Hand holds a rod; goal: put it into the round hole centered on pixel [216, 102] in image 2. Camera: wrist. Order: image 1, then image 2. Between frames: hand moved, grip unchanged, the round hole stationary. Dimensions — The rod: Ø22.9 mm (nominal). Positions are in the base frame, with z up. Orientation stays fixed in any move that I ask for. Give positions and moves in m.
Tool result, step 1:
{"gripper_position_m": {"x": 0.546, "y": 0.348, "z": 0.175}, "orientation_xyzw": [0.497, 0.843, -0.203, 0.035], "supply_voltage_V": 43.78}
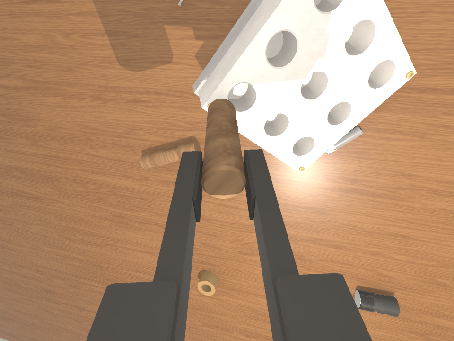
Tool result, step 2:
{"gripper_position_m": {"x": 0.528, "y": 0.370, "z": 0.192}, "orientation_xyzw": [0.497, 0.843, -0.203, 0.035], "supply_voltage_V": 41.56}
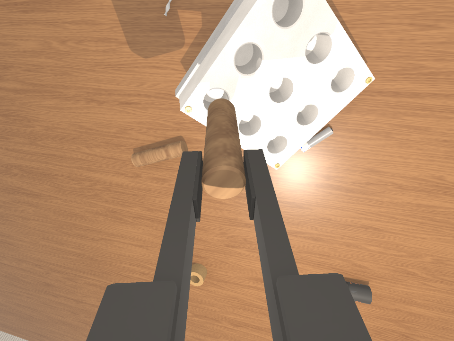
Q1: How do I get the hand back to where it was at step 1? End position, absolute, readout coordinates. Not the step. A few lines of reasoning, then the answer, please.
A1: Now at {"x": 0.528, "y": 0.370, "z": 0.192}
Move by {"x": 0.018, "y": -0.022, "z": -0.017}
x: 0.528 + 0.018 = 0.546
y: 0.370 - 0.022 = 0.348
z: 0.192 - 0.017 = 0.175
So: {"x": 0.546, "y": 0.348, "z": 0.175}

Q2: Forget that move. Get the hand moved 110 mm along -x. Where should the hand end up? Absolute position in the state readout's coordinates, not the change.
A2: {"x": 0.418, "y": 0.370, "z": 0.192}
